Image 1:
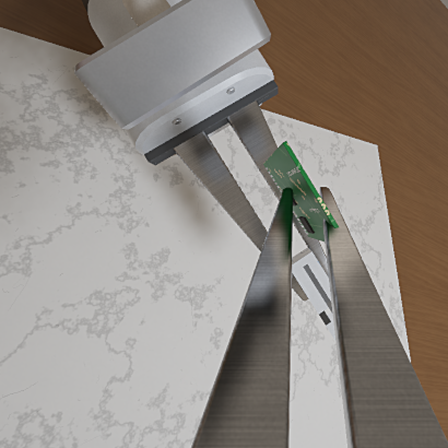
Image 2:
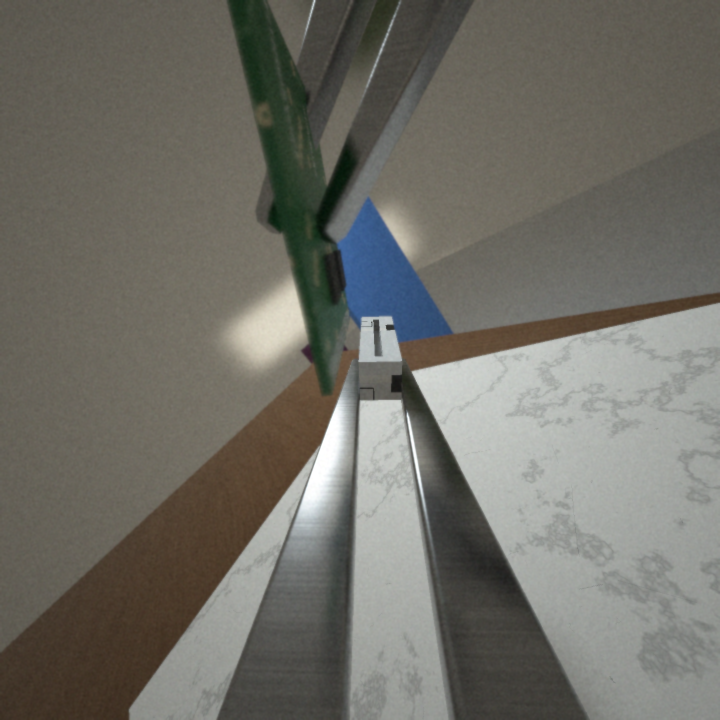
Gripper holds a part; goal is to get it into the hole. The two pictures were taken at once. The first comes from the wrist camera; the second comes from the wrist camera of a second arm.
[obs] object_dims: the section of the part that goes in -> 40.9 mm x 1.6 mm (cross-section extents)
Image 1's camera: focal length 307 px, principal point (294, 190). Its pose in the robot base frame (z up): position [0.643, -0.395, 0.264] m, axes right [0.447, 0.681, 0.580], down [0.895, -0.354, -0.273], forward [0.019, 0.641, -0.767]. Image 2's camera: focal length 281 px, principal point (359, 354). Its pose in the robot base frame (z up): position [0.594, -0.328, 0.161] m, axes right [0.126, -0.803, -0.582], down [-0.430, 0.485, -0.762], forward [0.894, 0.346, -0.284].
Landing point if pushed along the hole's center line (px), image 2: (346, 421)
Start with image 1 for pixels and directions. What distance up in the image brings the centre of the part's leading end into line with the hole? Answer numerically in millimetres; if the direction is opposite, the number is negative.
-53.4
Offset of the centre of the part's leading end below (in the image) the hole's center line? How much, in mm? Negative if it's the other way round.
-53.4
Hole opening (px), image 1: (325, 297)
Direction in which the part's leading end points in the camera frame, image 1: [-0.23, 0.06, 0.97]
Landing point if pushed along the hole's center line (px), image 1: (284, 200)
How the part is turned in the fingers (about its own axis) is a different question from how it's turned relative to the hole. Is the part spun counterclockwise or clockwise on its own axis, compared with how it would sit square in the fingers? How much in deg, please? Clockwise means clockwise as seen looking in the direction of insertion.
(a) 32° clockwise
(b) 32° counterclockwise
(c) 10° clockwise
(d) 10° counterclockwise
b
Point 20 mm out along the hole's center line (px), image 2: (376, 287)
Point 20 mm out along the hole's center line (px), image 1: (334, 310)
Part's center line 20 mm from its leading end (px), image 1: (297, 198)
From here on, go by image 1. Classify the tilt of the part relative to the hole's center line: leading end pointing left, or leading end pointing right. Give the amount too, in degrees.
7° left
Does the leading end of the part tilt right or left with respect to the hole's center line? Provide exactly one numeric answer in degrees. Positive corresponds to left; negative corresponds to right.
7
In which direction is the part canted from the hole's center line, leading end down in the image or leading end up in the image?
Down
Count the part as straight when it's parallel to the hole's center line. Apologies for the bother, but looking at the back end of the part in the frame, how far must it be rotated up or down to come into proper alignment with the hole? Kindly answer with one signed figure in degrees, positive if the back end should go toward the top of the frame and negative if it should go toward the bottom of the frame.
-2°
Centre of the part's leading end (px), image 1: (287, 199)
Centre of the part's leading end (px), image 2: (340, 345)
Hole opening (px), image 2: (377, 334)
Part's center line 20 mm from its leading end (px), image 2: (321, 247)
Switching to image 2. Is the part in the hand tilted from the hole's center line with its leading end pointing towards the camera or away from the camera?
Towards
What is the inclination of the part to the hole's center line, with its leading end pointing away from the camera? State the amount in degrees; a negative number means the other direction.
-3
